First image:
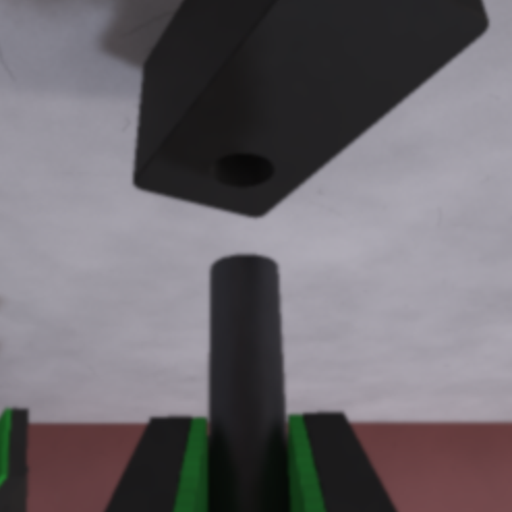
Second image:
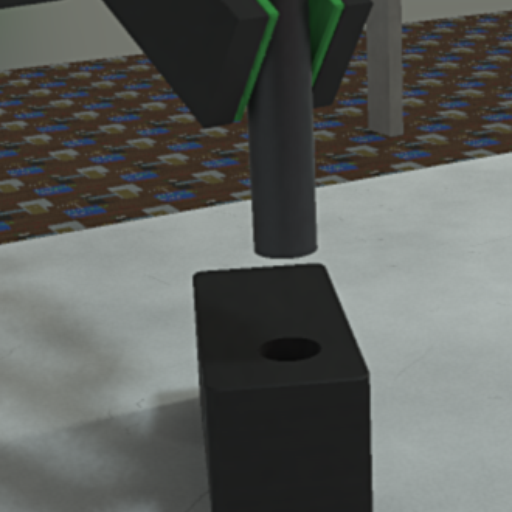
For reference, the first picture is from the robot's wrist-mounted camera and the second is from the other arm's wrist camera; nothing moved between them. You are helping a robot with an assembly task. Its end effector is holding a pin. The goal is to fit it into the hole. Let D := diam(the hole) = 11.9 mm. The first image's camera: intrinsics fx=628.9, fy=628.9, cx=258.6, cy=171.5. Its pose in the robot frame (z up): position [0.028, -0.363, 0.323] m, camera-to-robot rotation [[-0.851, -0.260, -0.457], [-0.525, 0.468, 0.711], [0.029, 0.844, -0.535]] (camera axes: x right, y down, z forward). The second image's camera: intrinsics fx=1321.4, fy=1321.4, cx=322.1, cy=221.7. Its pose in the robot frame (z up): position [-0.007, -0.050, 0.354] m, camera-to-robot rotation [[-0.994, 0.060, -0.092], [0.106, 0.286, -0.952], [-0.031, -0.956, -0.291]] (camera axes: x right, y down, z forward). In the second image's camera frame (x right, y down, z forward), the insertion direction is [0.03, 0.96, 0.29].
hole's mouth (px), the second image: (289, 349)
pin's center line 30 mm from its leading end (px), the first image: (248, 461)
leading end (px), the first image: (244, 268)
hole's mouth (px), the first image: (242, 170)
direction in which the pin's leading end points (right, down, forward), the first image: [-0.03, -0.84, 0.54]
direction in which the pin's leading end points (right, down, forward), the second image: [0.03, 0.96, 0.28]
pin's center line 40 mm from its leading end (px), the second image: (276, 30)
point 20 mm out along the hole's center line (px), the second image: (285, 247)
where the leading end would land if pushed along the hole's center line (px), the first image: (242, 171)
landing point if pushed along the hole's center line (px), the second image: (289, 349)
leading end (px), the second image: (285, 249)

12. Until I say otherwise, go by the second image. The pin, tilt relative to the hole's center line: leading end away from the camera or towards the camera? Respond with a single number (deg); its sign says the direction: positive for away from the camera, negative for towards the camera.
0
